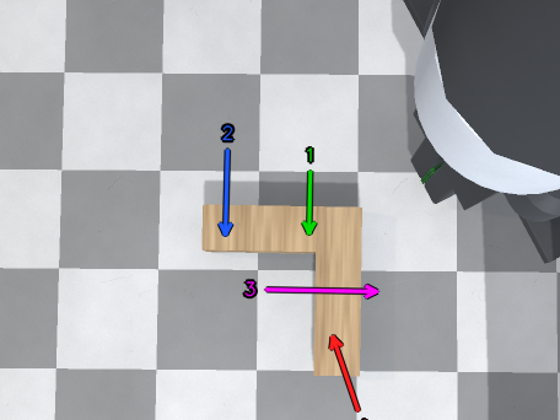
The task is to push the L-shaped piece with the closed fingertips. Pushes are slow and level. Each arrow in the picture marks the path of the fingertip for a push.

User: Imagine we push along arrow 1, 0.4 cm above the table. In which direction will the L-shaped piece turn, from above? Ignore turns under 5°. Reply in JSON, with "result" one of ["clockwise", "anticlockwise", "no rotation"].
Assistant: {"result": "no rotation"}
